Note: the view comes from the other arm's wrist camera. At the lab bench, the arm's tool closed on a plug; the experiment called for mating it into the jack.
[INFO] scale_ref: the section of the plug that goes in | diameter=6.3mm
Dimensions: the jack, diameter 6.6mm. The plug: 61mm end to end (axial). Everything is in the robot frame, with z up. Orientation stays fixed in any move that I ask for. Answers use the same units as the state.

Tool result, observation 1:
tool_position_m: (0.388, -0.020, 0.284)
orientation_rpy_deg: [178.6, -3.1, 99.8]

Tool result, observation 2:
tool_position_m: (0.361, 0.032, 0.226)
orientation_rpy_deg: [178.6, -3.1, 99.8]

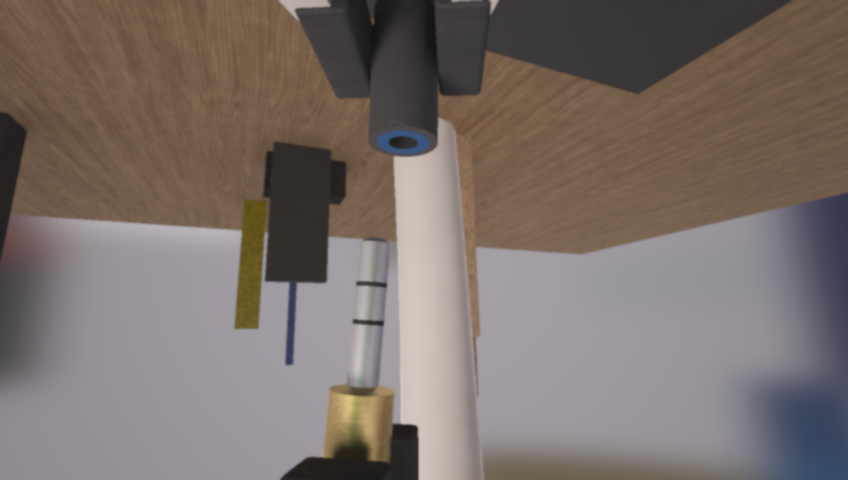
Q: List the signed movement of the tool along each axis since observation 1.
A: (-0.027, 0.052, -0.058)

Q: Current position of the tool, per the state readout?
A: (0.361, 0.032, 0.226)
